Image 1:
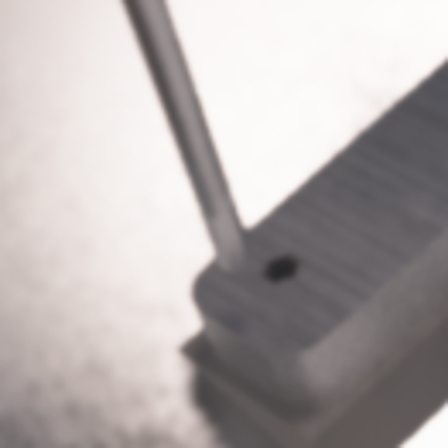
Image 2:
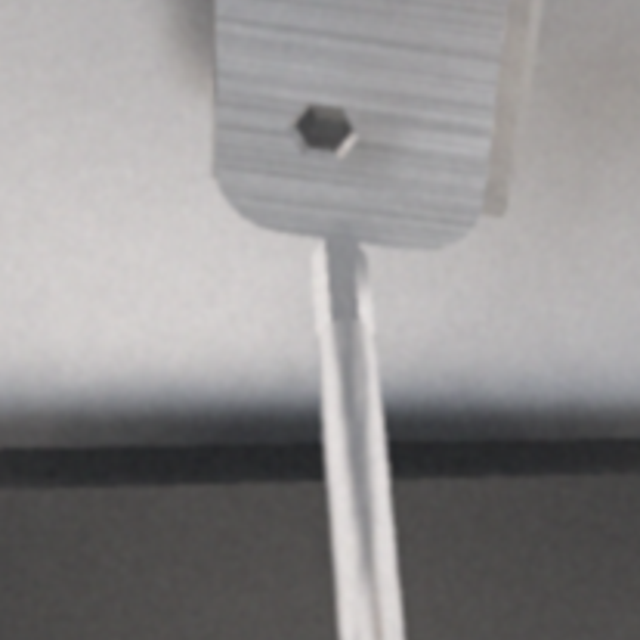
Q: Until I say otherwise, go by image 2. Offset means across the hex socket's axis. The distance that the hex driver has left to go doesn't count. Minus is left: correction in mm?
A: -3.4 mm

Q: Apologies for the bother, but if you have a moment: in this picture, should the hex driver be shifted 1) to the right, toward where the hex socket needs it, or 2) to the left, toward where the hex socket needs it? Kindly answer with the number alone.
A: 2

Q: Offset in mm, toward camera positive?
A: -5.4 mm

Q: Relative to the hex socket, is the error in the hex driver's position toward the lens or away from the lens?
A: Away from the lens

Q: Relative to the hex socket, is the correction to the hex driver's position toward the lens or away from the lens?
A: Toward the lens

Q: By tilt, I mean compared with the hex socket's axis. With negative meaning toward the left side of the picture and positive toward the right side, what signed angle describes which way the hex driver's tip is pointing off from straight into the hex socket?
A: -11°
